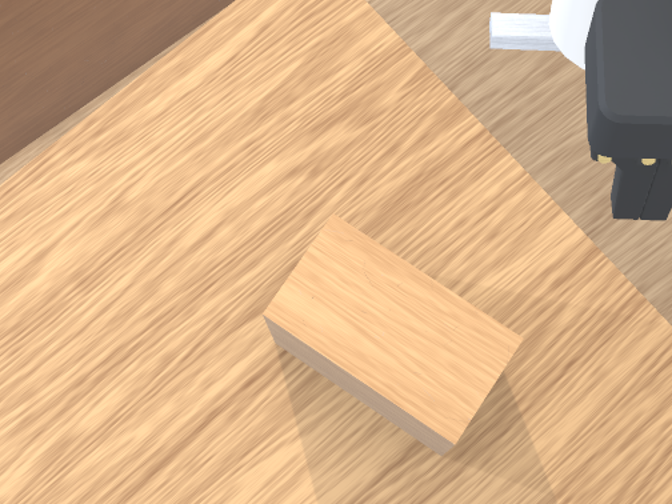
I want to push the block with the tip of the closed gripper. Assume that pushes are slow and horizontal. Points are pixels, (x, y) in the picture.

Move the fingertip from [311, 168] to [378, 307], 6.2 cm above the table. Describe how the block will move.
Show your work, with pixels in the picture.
In the picture, it goes mostly down.
The center of mass is at [390, 340]. Projected to the push's height, it's at [391, 334].
The push's line passes through the center of mass.
Pushing down, through the center of mass, slides it with almost no turn.
Answer: It slides along with almost no turn.
